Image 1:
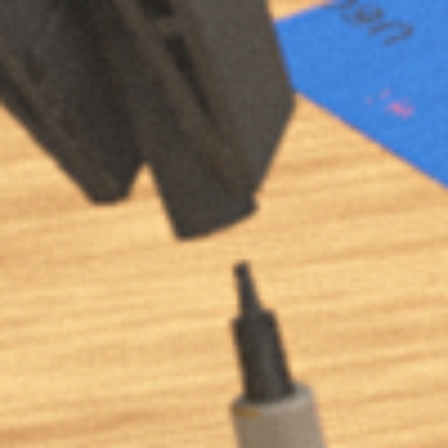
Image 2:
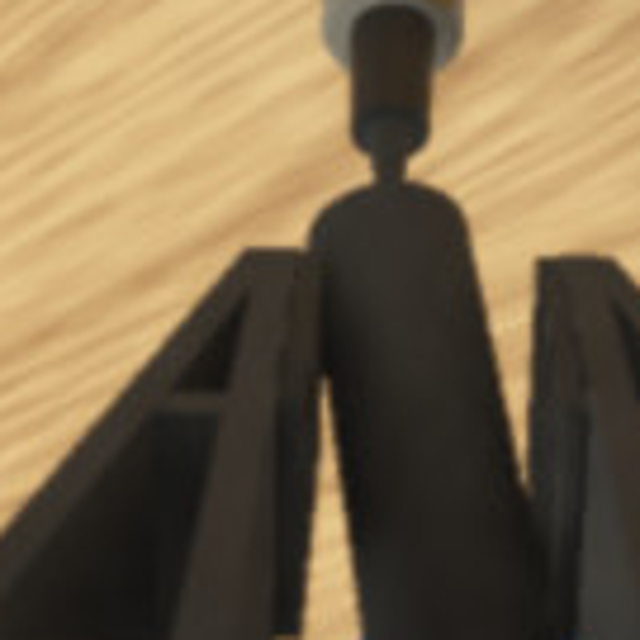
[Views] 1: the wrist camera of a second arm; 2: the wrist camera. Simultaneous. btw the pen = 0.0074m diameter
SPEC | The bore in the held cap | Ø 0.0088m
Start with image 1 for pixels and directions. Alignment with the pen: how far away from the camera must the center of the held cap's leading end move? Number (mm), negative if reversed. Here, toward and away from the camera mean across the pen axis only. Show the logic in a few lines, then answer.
Image 1: leading end at [218, 225], pen at [240, 263]
Image 2: leading end at [386, 236], pen at [388, 203]
Let g be the gap along the axis, d the offset away from image 1's camera, and s the offset to the right in image 1
s ≈ -1.8 mm
In image 1 it looks 5.7 mm out along the axis: 0.96 g + 0.27 d = 5.7
In image 2 it looks 0.0 mm across the axis (right is positive): 0.53 d - 0.85 s = 0.0
Solving: g = 6.7 mm, d = -2.9 mm
Answer: 2.9
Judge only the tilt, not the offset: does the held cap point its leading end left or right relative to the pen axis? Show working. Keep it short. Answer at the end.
Leading end at [218, 225]
10 mm back along its center line: [192, 157]
If it were straight, that would be at [201, 155]
The difference has a component of 10.0 px left
At about 7.45 px/mm, that's 10.0 / 7.45 = 1.3 mm
Its tail end leans asin(1.3 / 10) = 7° that way, so its leading end points right
Answer: right
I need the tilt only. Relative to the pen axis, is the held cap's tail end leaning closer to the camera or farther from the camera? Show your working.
If it were straight, the held cap would be seen about 76° from end-on
It's seen about 80° from end-on
Its tail end leans 80 - 76 = 4° farther from the camera, so its leading end points closer to the camera
Answer: farther
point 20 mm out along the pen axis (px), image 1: [208, 124]
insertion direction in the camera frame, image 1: [0.25, 0.92, 0.30]
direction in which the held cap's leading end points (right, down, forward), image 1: [0.37, 0.90, 0.21]
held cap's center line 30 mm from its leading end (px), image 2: [445, 563]
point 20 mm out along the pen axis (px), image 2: [382, 402]
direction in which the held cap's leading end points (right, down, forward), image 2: [-0.14, -0.73, 0.67]
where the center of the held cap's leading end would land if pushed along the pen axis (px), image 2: [388, 172]
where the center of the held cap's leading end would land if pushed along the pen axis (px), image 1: [228, 271]
